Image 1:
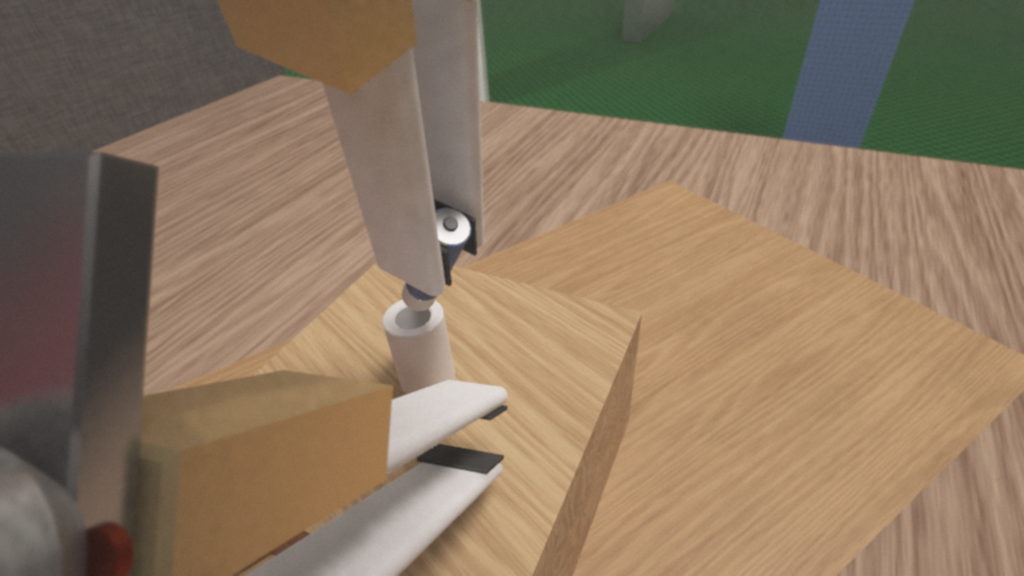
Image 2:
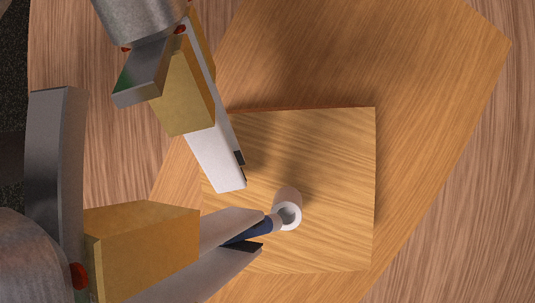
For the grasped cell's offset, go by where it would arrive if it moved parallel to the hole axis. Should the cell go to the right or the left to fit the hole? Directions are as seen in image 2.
It should go to the right.

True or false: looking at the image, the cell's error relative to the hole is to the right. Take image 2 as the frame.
False

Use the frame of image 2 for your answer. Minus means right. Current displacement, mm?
5.6 mm

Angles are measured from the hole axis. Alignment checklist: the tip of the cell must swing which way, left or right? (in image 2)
left

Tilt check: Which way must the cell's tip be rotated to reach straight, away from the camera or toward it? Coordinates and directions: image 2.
The tip must be rotated 8° toward the camera.

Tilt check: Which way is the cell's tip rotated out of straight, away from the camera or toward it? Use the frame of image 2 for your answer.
The tip is rotated 8° away from the camera.

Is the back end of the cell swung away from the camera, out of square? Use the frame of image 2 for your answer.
No
